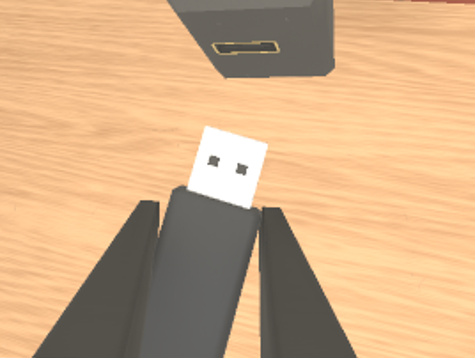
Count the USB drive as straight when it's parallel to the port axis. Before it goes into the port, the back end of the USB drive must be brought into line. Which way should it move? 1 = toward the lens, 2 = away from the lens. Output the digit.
1
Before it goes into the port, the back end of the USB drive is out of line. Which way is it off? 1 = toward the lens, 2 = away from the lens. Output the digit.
2
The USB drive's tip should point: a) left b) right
a
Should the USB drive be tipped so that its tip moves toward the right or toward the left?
Its tip should move toward the left.
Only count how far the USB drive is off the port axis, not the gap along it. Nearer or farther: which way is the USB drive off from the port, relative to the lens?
Nearer
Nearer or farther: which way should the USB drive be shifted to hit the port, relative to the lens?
Farther
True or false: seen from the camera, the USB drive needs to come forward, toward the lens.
False
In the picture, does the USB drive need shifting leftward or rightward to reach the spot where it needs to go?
It needs shifting rightward.
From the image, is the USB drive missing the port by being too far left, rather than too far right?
Yes
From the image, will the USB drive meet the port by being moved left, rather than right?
No
